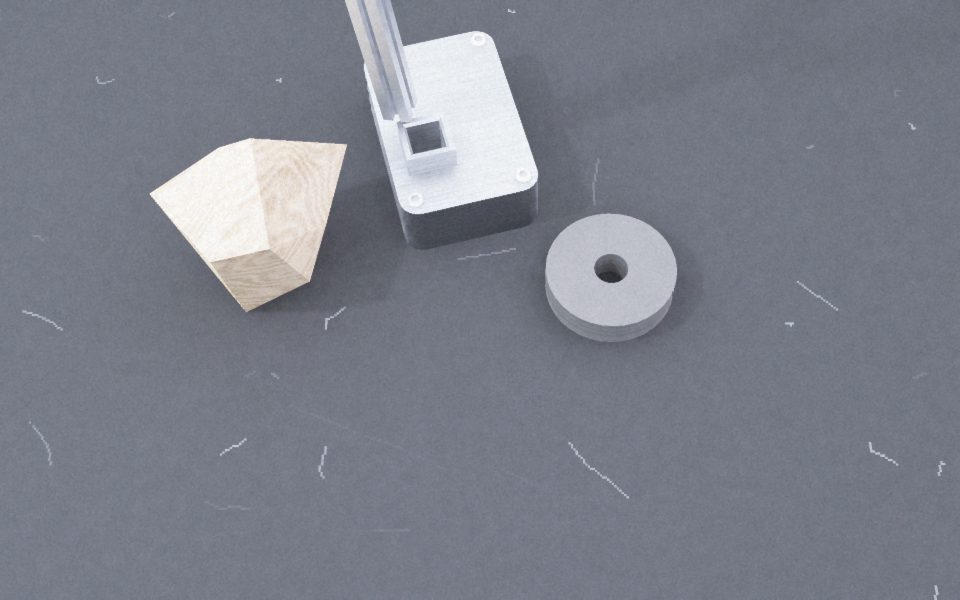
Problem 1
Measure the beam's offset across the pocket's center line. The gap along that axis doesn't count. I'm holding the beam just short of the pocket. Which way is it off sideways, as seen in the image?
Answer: Left.
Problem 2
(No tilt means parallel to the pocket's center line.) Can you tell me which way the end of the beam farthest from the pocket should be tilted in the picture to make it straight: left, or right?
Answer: Right
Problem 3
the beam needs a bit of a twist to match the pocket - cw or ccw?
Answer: ccw
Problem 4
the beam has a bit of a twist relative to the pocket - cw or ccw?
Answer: cw
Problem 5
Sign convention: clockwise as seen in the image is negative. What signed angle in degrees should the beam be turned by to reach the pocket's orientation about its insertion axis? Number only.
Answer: 27
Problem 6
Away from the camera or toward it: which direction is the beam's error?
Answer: Away from the camera.
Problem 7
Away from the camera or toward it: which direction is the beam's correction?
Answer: Toward the camera.
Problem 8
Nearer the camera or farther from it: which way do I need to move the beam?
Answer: Nearer the camera.
